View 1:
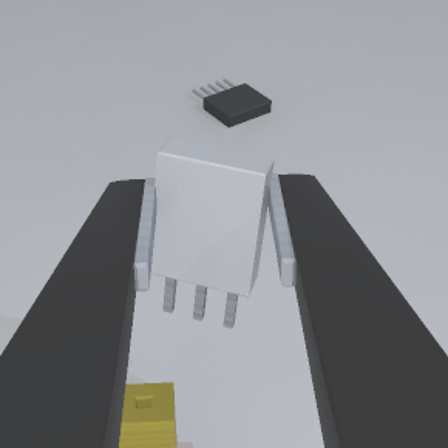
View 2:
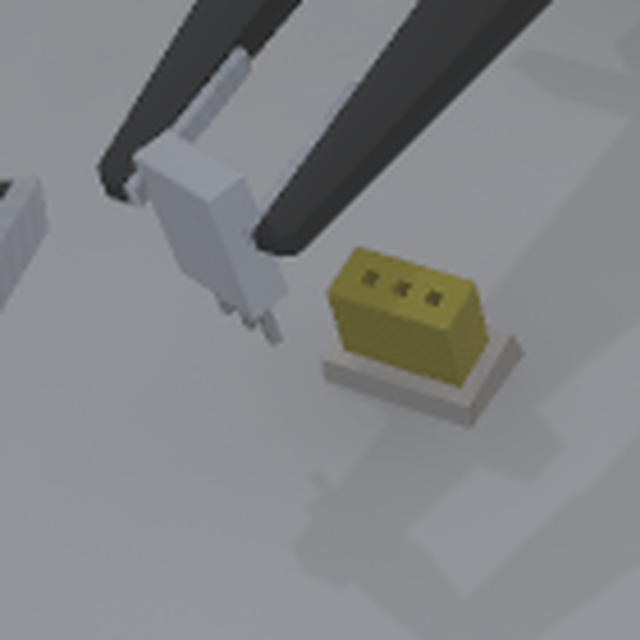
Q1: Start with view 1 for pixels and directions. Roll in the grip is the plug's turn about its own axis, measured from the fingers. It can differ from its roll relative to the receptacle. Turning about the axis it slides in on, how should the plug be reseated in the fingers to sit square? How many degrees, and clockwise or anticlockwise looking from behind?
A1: 16 degrees anticlockwise
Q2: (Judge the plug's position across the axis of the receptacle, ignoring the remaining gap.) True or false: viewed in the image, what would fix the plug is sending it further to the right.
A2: False
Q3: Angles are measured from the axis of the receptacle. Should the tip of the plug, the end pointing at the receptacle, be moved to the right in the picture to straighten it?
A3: Yes
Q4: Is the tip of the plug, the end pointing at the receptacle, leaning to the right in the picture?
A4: No
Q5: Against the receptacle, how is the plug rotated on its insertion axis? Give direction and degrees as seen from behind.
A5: Clockwise 18°
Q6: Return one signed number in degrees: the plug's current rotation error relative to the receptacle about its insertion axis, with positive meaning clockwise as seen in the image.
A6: 18
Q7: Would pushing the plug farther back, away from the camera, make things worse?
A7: Yes
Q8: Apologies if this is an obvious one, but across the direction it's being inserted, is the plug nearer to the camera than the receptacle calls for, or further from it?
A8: further
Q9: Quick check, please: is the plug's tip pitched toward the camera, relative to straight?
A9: No
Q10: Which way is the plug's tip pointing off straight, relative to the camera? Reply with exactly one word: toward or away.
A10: away
